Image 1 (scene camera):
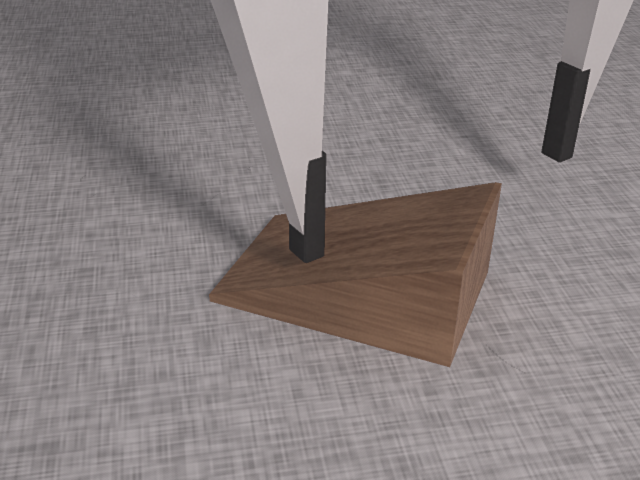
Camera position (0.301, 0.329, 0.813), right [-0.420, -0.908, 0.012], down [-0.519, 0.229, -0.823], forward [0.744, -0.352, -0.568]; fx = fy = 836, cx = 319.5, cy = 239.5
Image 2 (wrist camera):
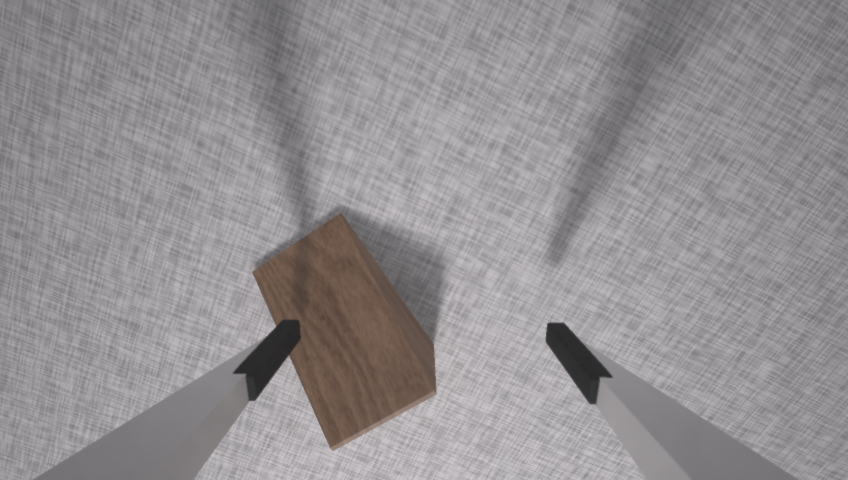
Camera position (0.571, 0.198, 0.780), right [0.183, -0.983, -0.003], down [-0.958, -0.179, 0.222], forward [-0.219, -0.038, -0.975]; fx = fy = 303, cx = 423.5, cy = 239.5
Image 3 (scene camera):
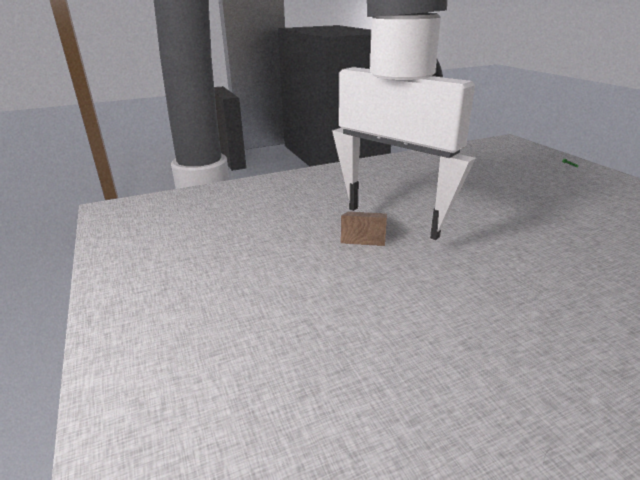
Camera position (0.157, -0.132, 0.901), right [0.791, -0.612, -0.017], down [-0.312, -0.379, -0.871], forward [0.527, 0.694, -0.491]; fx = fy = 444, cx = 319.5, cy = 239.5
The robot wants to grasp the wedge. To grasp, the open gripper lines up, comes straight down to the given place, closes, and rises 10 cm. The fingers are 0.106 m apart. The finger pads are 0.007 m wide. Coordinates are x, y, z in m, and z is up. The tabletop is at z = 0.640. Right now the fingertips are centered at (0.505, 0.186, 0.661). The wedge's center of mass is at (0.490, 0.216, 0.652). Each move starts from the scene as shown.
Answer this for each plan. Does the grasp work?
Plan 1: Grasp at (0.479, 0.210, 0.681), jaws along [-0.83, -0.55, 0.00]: No
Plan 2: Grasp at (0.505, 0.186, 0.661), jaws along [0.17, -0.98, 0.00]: No
